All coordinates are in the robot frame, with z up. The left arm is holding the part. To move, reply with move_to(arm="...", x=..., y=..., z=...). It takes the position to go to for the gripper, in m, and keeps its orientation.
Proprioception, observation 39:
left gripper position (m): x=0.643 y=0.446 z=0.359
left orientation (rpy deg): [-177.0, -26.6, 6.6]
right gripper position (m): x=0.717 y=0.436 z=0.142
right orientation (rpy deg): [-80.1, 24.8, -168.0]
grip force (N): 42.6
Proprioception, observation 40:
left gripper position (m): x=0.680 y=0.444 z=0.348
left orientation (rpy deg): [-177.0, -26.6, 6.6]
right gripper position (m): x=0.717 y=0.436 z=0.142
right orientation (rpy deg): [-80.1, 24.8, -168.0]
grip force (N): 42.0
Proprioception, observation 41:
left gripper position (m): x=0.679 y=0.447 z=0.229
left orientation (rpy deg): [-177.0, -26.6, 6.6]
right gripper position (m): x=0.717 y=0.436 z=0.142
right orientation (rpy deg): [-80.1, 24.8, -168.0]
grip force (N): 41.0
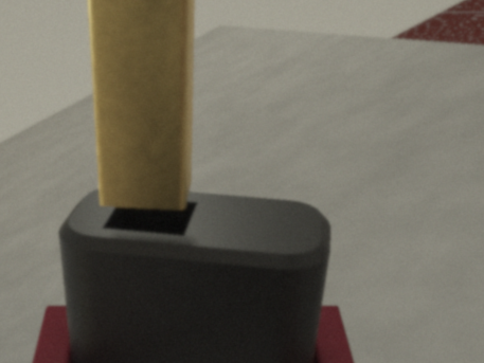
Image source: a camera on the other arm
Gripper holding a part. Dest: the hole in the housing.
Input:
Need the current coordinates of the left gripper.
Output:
x=0.679 y=0.447 z=0.229
